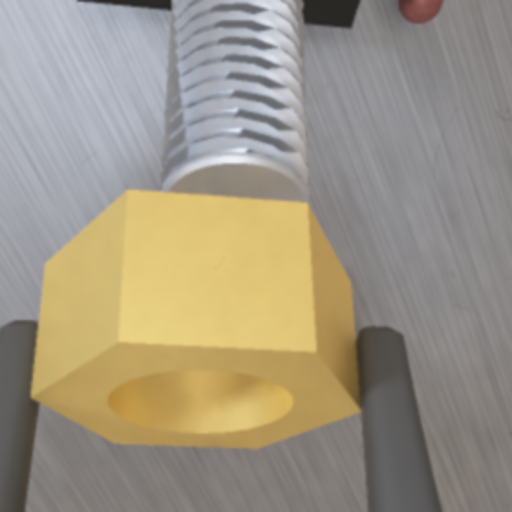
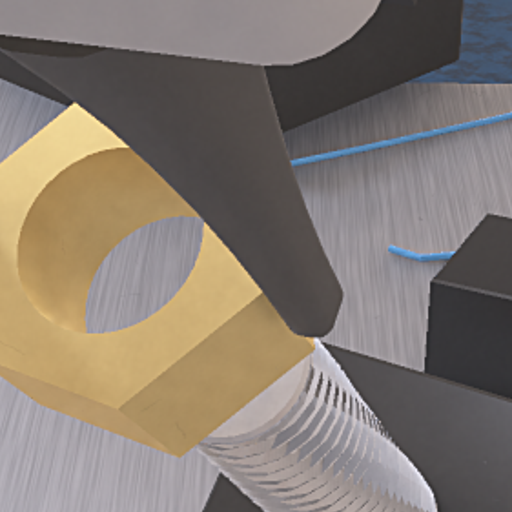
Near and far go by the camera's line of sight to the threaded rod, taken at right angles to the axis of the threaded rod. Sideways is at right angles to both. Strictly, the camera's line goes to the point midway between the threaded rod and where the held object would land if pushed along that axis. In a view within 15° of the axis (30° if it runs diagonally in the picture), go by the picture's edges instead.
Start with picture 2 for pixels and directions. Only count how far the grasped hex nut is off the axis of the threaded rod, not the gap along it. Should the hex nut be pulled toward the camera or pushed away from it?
pulled

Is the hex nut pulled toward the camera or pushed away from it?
pushed

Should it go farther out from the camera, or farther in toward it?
Farther in toward the camera, 5 mm.

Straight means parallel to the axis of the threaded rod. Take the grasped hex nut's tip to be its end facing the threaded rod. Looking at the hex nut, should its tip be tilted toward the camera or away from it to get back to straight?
toward
